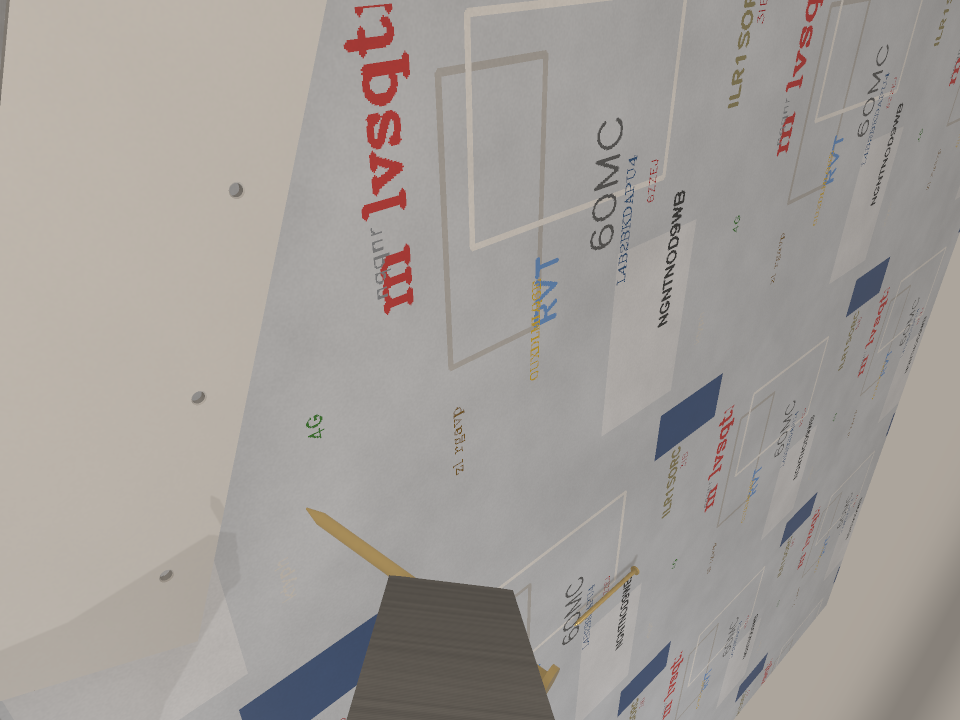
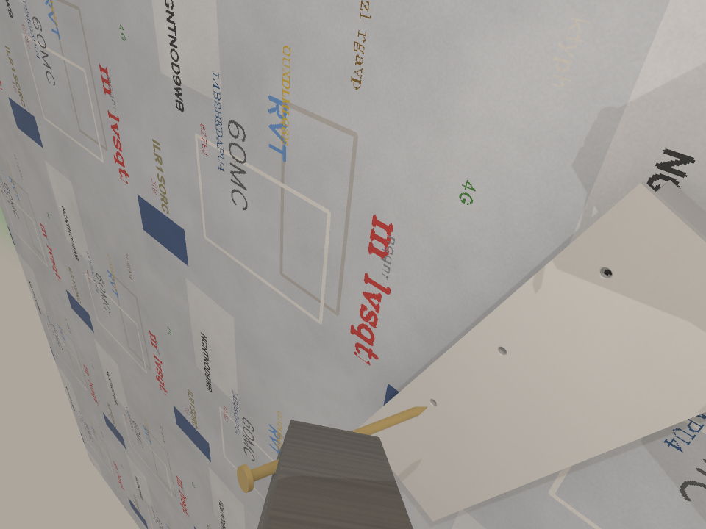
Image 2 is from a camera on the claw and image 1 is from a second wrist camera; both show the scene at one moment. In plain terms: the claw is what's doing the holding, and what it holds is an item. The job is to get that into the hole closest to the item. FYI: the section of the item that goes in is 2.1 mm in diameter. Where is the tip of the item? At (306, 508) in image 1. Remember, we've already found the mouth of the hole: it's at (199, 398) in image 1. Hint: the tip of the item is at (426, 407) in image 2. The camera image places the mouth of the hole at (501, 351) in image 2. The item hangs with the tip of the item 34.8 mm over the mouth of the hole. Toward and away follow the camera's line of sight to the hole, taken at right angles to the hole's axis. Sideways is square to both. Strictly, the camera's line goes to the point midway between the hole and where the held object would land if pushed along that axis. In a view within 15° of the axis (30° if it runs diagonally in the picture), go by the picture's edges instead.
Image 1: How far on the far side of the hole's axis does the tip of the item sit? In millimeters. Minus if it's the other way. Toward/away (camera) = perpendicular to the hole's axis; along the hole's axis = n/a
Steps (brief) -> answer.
Image 1: leading end at (306, 508), hole at (199, 398)
Image 2: leading end at (426, 407), hole at (501, 351)
Let g be the gap along the axis, d the offset away from image 1's camera, and s the offset downward in image 1
s ≈ 0.8 mm
In image 1 it looks 24.0 mm out along the axis: 0.58 g + 0.82 d = 24.0
In image 2 it looks 21.2 mm out along the axis: 0.69 g - 0.53 d - 0.48 s = 21.2
Solving: g = 34.8 mm, d = 4.6 mm
So: 4.6
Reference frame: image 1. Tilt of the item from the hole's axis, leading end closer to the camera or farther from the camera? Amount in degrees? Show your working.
If it were straight, the item would be seen about 47° from end-on
It's seen about 62° from end-on
Its tail end leans 62 - 47 = 15° farther from the camera, so its leading end points closer to the camera
So: 15° closer
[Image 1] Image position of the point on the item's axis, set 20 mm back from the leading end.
(402, 577)
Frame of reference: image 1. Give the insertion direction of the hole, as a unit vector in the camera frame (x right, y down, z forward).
[-0.68, -0.38, 0.63]
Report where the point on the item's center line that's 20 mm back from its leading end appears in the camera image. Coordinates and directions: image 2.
(358, 434)
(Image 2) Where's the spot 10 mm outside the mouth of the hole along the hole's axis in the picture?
(482, 369)
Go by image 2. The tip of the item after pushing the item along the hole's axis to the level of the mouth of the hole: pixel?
(502, 336)
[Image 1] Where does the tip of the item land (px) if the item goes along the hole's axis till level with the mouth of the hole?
(211, 416)
